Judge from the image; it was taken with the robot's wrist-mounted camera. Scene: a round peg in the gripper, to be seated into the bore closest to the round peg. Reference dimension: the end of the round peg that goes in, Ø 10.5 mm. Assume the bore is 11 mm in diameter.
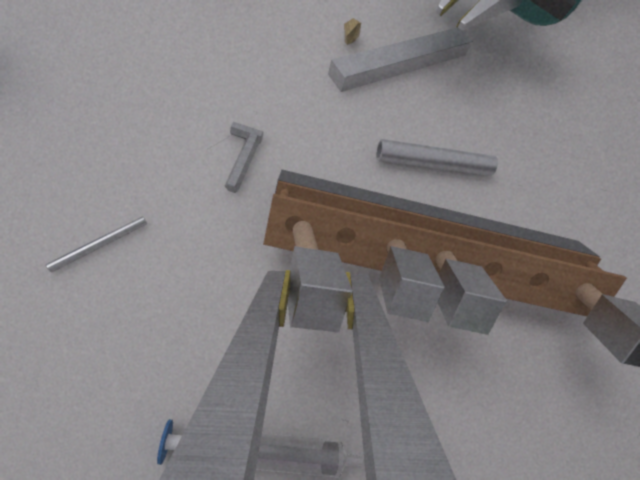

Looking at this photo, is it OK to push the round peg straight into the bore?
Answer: Not yet. Tilt the round peg's rear end 8° to the left, pivoting on its tip. Shift the round peg 4.3 mm to the left and 1.3 mm nearer to the camera. Then slide it straight in.
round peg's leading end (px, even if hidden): [302, 229]
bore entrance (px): [294, 225]
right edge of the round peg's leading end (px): [309, 229]
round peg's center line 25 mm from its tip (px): [307, 249]
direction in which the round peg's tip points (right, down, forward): [-0.13, -0.42, 0.90]
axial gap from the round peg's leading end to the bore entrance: 0.7 mm
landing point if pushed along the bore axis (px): [302, 228]
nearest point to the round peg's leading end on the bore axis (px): [294, 225]
